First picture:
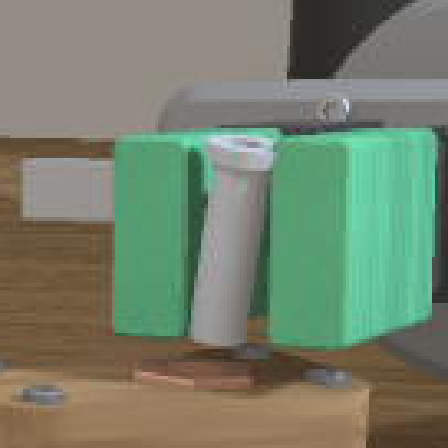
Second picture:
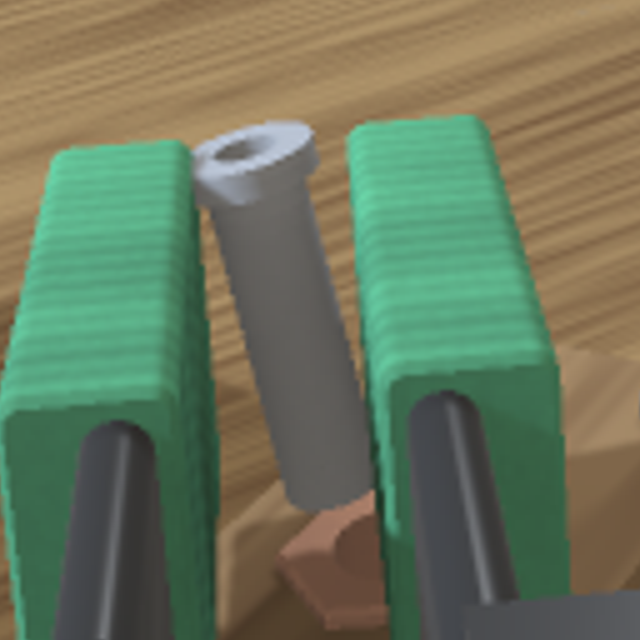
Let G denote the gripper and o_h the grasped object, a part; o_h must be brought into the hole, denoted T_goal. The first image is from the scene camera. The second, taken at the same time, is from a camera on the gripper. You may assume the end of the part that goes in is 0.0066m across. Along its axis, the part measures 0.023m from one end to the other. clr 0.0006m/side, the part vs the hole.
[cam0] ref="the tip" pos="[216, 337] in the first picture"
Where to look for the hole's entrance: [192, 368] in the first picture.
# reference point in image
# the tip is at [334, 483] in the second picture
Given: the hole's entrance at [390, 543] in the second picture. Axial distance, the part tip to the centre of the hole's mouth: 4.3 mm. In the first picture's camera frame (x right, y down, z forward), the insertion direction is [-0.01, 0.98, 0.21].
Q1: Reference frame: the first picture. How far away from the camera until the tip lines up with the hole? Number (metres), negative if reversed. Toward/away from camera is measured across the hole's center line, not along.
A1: 0.0021
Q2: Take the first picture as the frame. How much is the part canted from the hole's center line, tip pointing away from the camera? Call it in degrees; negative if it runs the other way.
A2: 7
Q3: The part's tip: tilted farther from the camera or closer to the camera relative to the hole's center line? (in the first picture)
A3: farther
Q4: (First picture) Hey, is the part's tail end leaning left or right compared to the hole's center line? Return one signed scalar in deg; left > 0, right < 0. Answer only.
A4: -5
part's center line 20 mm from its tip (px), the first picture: [241, 171]
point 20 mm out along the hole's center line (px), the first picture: [202, 201]
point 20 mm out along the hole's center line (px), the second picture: [353, 260]
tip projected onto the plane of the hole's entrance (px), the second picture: [342, 541]
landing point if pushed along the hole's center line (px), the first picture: [214, 372]
